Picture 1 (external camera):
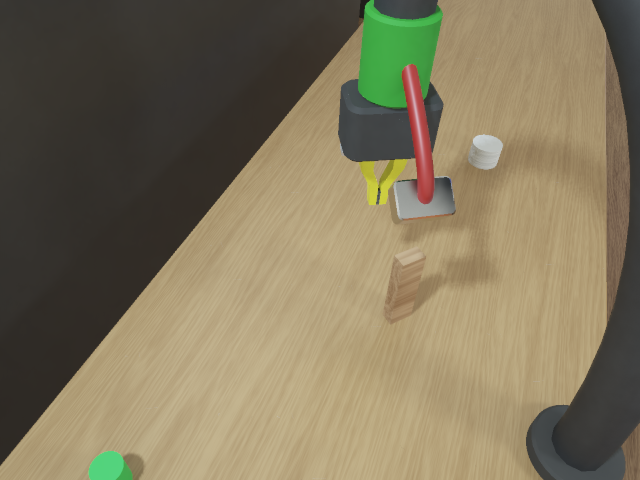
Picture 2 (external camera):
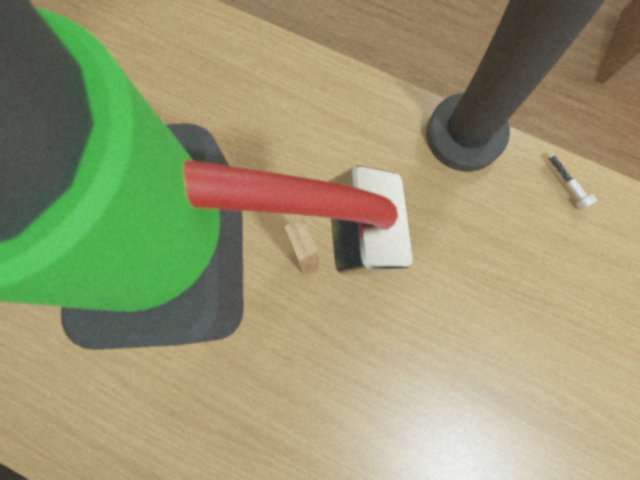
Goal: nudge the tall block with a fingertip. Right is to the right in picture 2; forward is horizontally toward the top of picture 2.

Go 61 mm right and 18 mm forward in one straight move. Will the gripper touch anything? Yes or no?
No
